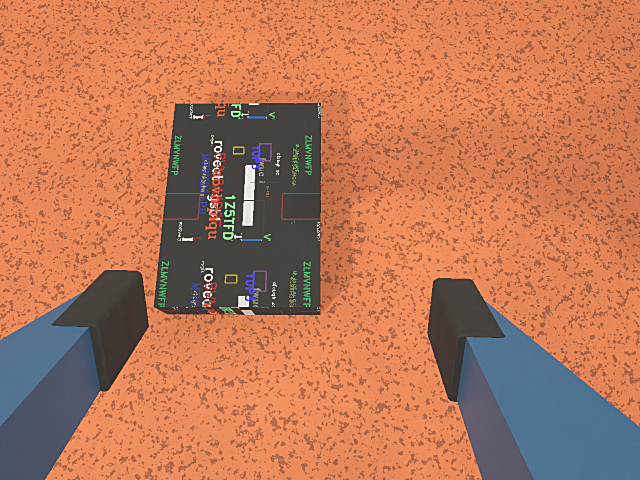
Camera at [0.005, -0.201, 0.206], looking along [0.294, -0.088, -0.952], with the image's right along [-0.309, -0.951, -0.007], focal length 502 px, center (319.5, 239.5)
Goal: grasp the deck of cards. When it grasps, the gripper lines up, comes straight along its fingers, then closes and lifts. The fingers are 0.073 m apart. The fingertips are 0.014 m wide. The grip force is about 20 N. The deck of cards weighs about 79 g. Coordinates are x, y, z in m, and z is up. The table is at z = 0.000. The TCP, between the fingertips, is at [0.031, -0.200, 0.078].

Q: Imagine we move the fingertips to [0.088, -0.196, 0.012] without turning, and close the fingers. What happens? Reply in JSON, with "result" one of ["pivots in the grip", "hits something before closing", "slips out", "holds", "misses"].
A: {"result": "holds"}

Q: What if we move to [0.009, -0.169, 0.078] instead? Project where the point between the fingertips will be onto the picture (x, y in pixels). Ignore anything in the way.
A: [188, 427]

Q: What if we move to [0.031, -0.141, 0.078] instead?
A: [59, 377]

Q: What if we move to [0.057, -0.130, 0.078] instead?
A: [1, 289]

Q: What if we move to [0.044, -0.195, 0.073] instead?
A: [257, 266]
